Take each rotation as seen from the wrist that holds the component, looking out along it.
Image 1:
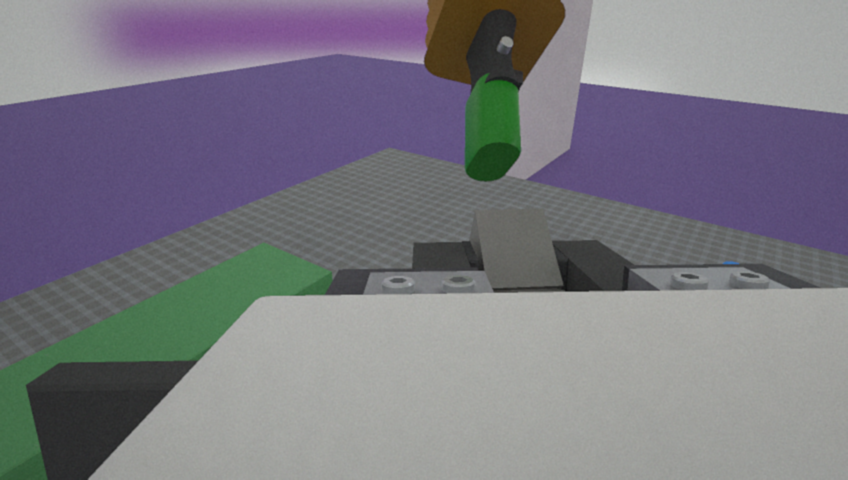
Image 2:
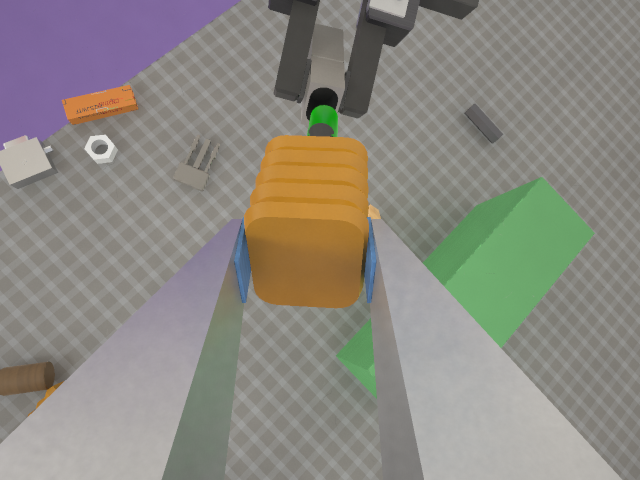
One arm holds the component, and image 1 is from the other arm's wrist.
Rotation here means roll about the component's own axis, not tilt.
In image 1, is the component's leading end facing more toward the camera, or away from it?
Toward
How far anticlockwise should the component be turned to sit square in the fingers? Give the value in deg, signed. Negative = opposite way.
0
